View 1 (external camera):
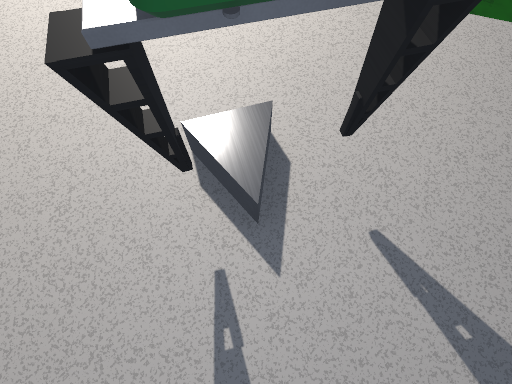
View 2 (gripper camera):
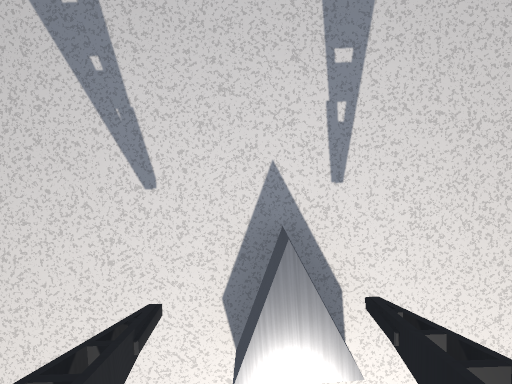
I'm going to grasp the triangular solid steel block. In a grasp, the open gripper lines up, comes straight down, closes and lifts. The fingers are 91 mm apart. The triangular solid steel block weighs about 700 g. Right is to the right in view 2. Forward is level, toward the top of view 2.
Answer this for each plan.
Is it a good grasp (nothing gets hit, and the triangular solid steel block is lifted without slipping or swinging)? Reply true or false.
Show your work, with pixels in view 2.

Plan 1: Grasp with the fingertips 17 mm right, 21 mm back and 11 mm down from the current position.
Open fingertips: [204, 342] and [391, 335]
Their height above the table: 40 mm
Way in: clear.
Between the pads: nothing. They close 4 mm short of it.
Answer: false
